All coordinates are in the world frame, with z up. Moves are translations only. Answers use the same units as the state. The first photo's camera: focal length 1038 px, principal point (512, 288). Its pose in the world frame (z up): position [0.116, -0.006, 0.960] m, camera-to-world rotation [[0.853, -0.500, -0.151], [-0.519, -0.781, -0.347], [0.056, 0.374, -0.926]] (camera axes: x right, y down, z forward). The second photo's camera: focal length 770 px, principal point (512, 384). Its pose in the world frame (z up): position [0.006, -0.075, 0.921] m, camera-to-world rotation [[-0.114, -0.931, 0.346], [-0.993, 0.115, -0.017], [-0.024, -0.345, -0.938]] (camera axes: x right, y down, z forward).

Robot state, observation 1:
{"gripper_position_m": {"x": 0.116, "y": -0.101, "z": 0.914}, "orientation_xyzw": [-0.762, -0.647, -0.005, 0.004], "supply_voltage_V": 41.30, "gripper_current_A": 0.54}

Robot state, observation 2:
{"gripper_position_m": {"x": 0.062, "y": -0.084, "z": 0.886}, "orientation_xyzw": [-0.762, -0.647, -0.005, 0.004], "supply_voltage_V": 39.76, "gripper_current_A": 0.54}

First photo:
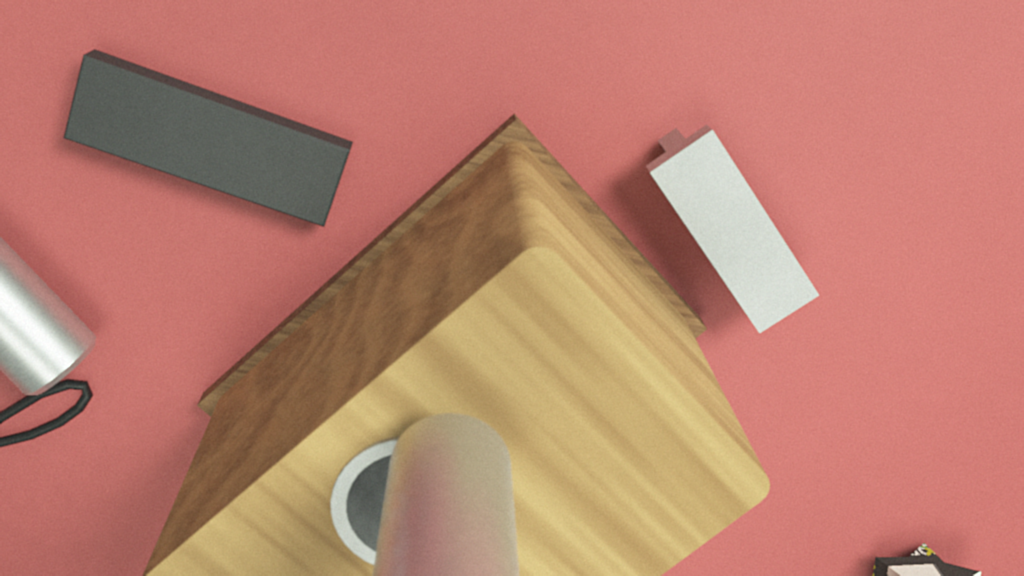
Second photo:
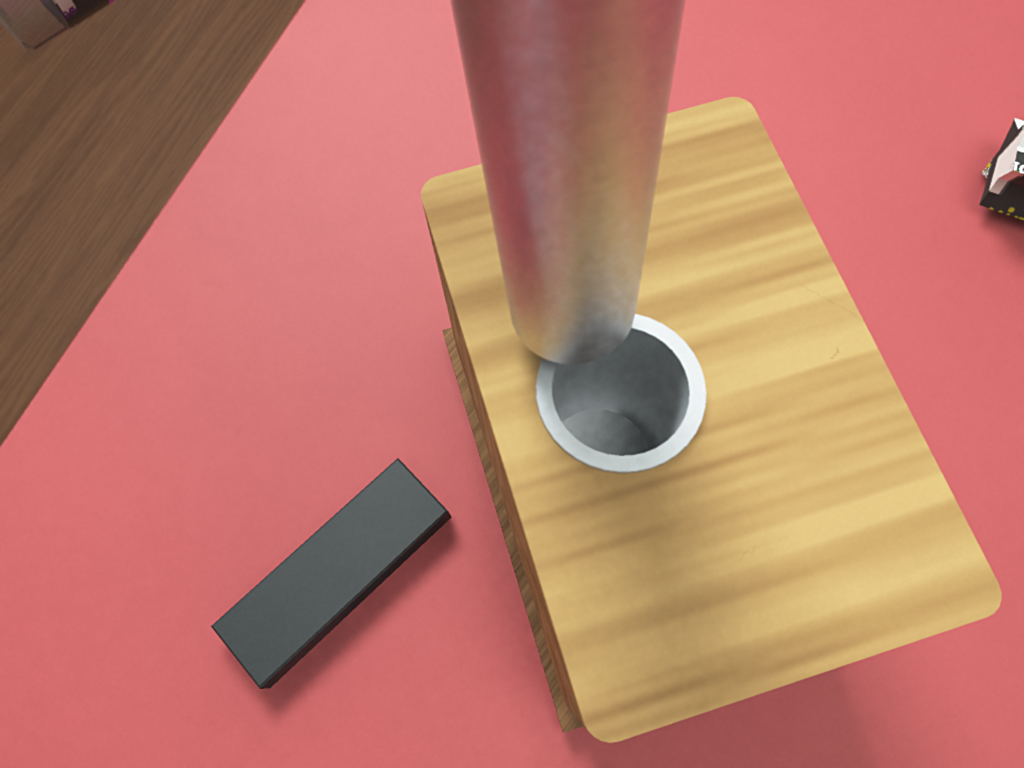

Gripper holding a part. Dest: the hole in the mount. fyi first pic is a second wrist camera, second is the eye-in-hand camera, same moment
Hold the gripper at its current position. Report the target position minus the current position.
{"x": 0.000, "y": 0.000, "z": 0.000}
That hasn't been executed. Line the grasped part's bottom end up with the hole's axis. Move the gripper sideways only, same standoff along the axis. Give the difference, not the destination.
{"x": -0.013, "y": -0.007, "z": 0.000}
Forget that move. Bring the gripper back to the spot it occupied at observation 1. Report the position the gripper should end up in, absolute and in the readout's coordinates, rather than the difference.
{"x": 0.116, "y": -0.101, "z": 0.914}
